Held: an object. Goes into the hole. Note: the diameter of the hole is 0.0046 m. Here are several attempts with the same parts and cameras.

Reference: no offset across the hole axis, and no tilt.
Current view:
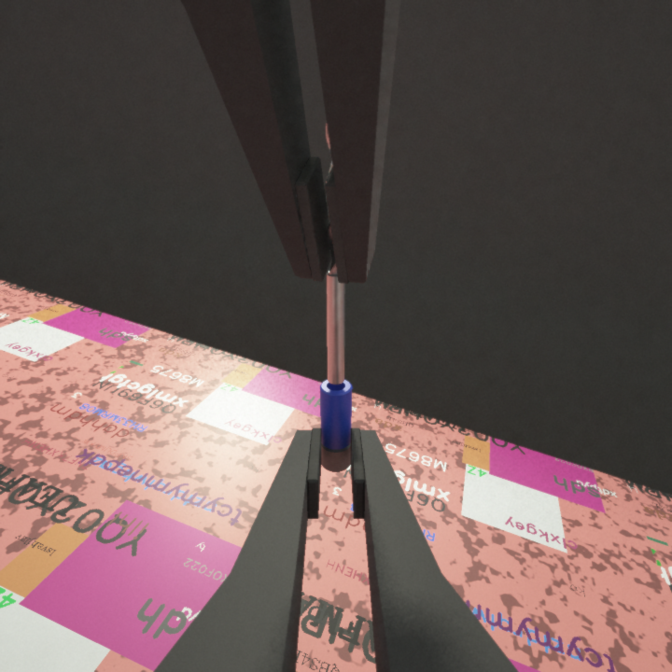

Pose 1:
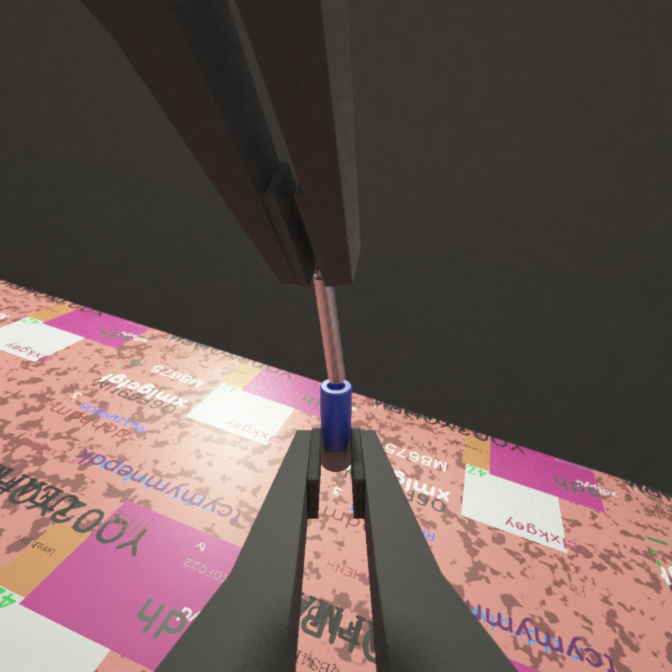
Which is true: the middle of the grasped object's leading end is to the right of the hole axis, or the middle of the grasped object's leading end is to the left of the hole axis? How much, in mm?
0.3 mm right

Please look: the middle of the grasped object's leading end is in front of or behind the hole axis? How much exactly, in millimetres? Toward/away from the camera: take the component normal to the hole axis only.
1.0 mm in front

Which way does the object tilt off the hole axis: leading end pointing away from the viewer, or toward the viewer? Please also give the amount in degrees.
5° away
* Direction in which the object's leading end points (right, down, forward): [0.11, 0.86, 0.50]
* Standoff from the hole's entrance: 2.1 mm

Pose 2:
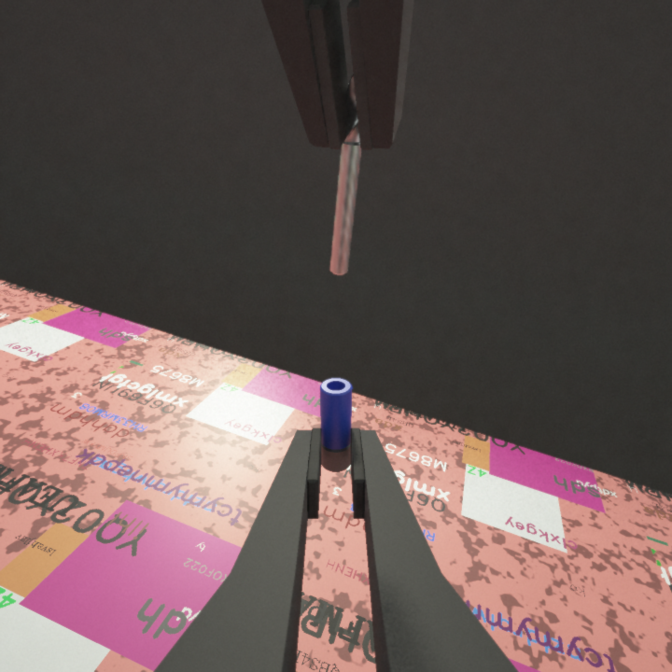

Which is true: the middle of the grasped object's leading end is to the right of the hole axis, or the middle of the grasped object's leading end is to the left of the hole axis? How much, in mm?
0.6 mm right

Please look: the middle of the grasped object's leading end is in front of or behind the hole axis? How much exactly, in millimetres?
2.8 mm behind

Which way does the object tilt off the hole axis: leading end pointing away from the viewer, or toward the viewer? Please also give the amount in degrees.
7° away
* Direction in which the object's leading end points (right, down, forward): [-0.09, 0.84, 0.53]
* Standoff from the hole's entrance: 27.4 mm

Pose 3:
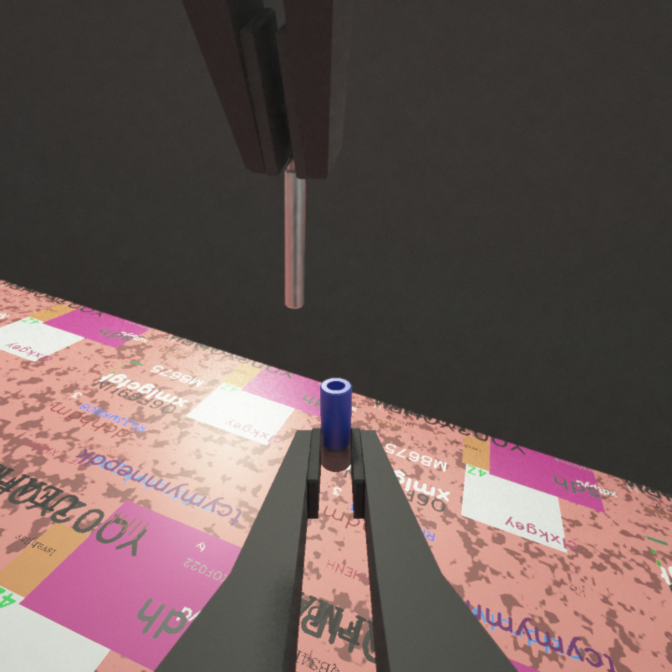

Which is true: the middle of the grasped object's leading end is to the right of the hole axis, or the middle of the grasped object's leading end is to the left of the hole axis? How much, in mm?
8.9 mm left

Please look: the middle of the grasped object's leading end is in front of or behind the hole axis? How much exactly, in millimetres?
4.9 mm in front

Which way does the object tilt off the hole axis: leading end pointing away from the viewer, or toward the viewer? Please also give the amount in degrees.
2° away
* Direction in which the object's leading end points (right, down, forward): [-0.05, 0.89, 0.46]
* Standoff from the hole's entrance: 22.7 mm

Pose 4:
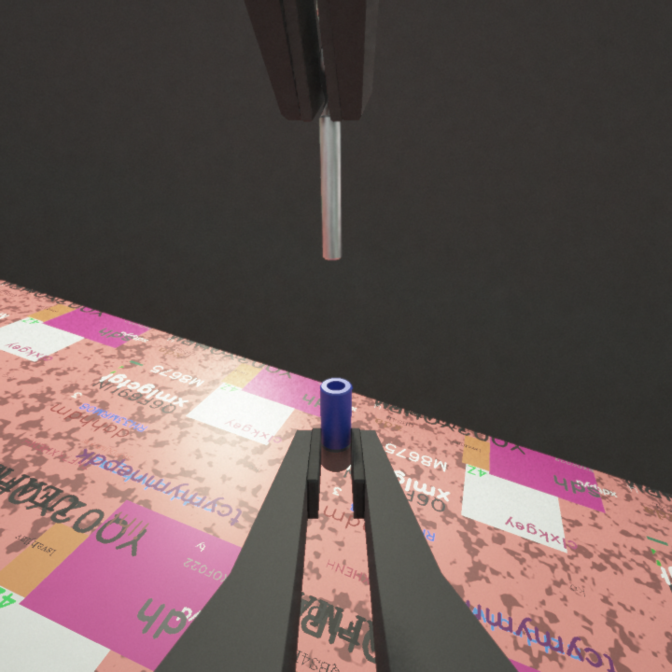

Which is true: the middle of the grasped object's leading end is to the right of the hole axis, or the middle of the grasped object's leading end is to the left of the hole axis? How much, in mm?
0.7 mm left

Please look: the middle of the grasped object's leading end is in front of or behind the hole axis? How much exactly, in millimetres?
1.1 mm in front

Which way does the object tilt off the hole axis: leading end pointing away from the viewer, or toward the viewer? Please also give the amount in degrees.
5° toward
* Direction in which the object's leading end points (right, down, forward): [0.02, 0.94, 0.35]
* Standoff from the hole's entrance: 31.5 mm

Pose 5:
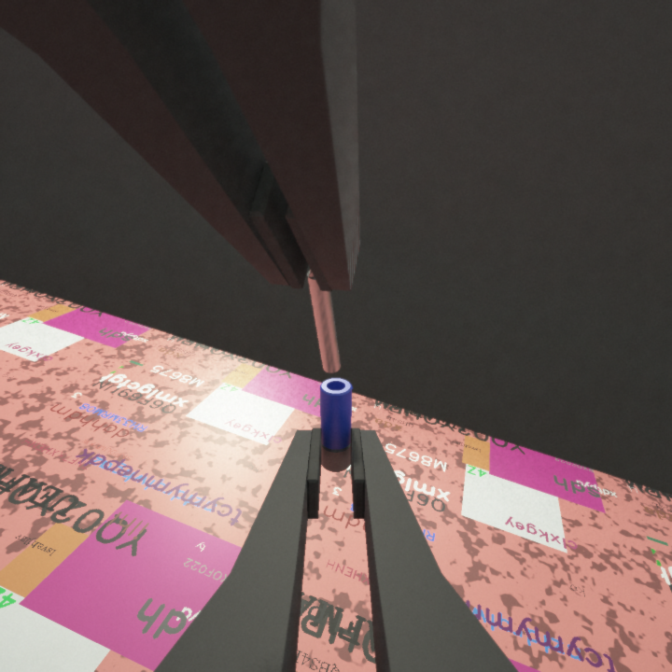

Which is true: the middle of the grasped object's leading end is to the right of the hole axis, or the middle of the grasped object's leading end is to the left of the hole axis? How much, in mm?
0.9 mm left

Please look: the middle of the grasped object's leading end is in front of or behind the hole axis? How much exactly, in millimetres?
3.5 mm in front

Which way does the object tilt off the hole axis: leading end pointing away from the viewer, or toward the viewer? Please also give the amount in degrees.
19° away
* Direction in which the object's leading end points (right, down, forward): [0.09, 0.71, 0.70]
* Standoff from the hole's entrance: 6.9 mm

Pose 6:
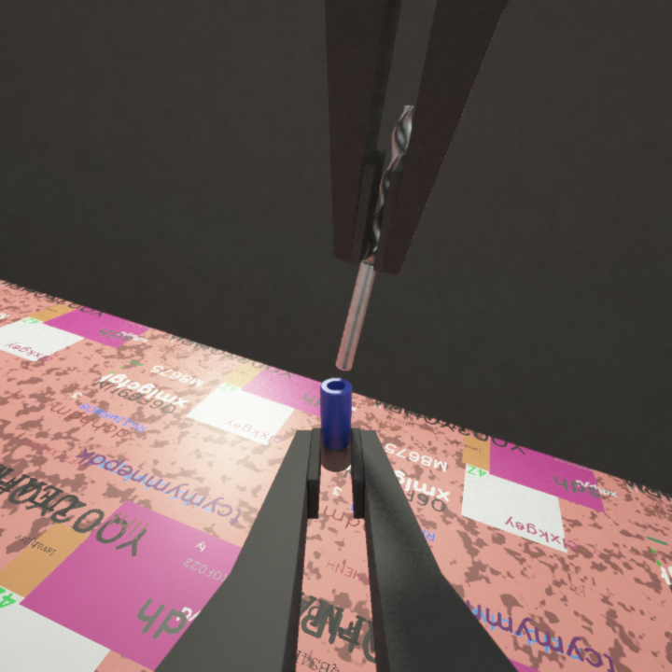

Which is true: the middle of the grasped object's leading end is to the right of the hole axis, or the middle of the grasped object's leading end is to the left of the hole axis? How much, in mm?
1.7 mm right

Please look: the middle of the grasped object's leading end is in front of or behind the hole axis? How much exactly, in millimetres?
5.4 mm behind

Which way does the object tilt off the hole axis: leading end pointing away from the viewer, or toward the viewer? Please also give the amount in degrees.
6° toward
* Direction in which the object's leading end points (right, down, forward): [-0.22, 0.92, 0.33]
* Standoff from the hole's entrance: 1.9 mm
